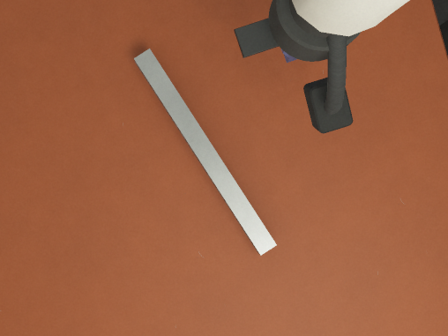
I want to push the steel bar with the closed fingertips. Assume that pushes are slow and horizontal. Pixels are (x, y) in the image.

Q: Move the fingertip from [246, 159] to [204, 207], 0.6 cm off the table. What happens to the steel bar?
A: It slides, and turns clockwise by about 20° (seen from above).
